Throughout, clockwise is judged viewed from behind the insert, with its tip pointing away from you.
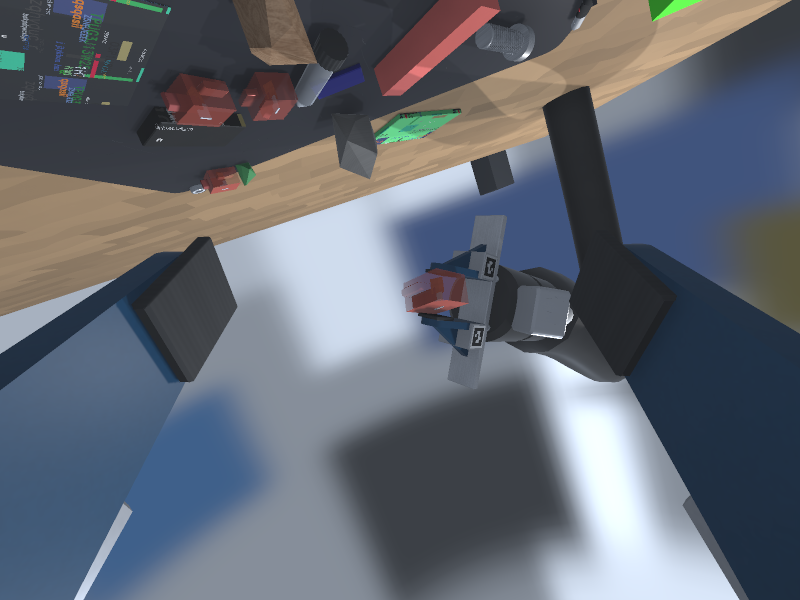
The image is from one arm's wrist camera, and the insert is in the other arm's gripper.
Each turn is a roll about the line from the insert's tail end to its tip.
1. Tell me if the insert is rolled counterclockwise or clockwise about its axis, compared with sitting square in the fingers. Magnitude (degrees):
Clockwise, 23.0°

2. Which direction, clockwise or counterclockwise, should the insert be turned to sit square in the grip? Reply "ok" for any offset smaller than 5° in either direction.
Counterclockwise
